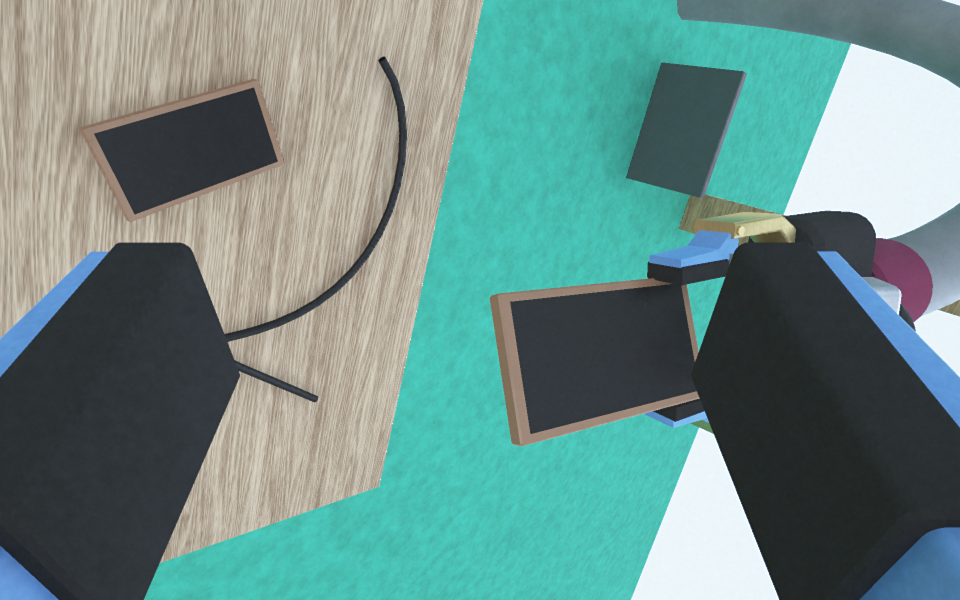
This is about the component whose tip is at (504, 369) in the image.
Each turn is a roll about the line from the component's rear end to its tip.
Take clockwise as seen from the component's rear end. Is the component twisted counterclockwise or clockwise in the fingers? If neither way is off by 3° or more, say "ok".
Clockwise
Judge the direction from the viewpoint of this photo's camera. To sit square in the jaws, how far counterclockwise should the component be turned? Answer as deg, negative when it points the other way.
-19
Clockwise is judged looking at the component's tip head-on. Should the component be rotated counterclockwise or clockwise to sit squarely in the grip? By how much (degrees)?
Clockwise, 19°
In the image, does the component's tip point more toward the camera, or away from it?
Toward
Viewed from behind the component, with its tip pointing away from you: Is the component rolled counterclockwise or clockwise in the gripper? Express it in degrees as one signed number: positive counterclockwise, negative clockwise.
-19
